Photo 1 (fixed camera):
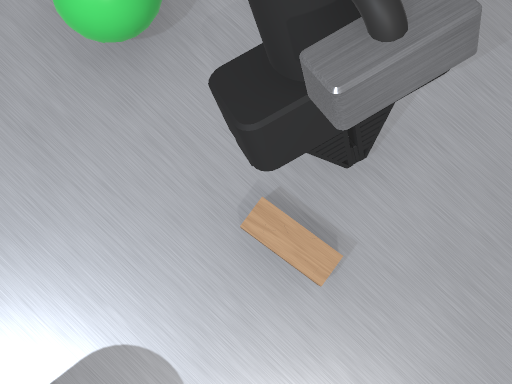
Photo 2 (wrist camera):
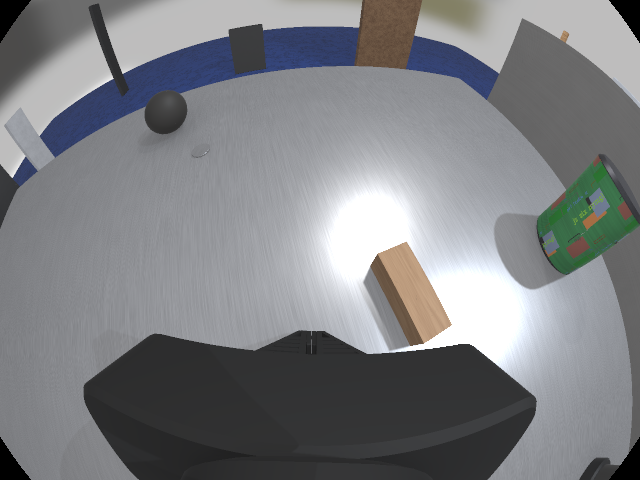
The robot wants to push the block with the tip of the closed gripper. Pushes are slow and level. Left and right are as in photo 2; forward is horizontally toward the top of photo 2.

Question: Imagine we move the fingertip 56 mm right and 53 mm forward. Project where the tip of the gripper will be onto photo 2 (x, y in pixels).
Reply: (400, 249)

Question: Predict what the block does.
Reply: It slides, and turns clockwise by about 30° (seen from above).
